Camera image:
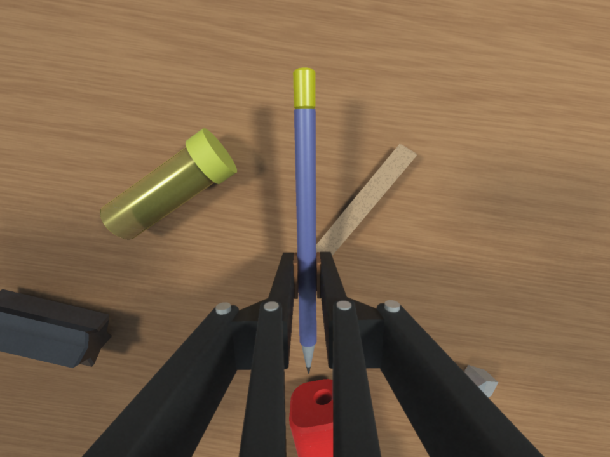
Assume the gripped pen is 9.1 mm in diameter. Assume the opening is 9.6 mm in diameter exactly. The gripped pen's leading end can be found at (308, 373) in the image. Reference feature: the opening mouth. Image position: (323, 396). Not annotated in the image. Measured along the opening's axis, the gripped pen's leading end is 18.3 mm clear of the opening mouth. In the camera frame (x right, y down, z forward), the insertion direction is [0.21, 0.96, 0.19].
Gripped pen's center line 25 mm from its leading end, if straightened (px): (298, 332)
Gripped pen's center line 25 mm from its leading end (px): (308, 334)
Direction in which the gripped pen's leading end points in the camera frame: [0.02, 0.96, 0.28]
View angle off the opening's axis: 49 degrees

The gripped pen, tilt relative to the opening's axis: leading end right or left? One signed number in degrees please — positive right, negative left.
-10
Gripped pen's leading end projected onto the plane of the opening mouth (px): (315, 401)

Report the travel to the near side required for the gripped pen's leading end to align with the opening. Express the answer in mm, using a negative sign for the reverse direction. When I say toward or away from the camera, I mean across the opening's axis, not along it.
-1.6

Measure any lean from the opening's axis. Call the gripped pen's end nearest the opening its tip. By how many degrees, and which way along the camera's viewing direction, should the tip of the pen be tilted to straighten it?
7° toward the camera

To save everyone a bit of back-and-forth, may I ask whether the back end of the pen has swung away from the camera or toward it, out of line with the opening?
Toward
